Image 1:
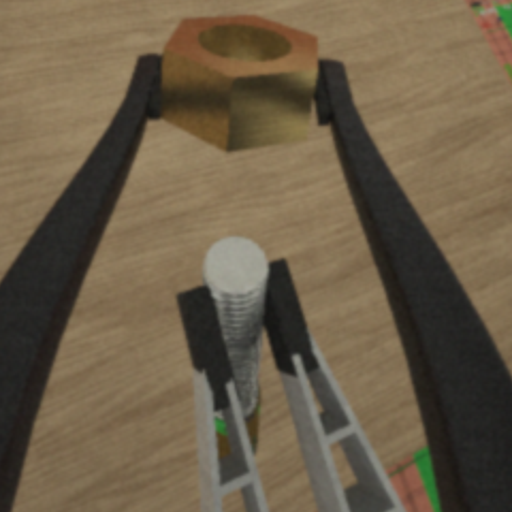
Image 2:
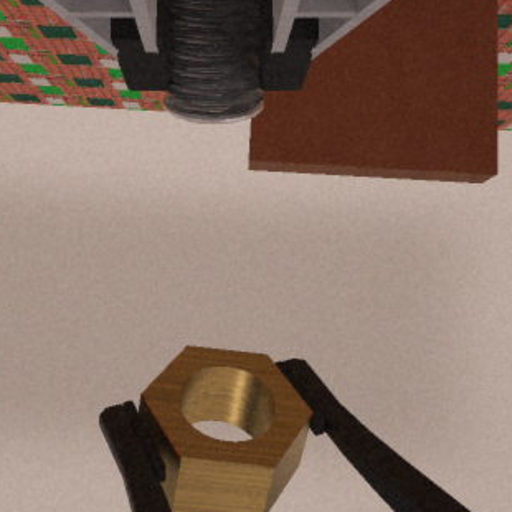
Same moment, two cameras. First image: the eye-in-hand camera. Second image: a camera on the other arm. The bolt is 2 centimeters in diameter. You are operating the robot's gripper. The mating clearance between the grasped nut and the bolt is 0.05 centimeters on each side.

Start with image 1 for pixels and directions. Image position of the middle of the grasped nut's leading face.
(237, 109)
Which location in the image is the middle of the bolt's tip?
(235, 262)
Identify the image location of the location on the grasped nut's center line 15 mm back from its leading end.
(244, 50)
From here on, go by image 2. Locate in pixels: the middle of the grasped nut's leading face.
(227, 402)
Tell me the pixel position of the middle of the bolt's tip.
(213, 107)
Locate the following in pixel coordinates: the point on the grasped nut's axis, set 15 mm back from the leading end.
(217, 451)
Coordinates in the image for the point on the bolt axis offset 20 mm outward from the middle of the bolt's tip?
(213, 201)
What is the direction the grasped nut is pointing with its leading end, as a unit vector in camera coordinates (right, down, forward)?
[0.14, -0.87, -0.48]
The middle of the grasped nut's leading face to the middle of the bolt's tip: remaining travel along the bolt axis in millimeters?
64.5 mm
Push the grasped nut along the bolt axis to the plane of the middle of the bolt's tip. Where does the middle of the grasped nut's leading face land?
(229, 117)
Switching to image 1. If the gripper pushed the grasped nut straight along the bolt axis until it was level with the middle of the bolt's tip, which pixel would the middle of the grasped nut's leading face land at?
(232, 280)
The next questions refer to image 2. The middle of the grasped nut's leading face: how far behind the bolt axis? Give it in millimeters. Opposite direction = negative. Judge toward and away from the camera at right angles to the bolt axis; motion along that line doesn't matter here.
-5.3
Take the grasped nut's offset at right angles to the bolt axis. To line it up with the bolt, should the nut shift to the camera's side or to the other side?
the other side
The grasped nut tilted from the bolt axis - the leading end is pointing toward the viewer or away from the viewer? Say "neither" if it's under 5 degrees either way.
Toward
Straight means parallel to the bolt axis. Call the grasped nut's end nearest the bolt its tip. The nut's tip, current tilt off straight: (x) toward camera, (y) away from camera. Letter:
x
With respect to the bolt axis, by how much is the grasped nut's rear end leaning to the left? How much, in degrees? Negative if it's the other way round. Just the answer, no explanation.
8
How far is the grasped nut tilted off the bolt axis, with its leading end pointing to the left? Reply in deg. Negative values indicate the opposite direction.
-8
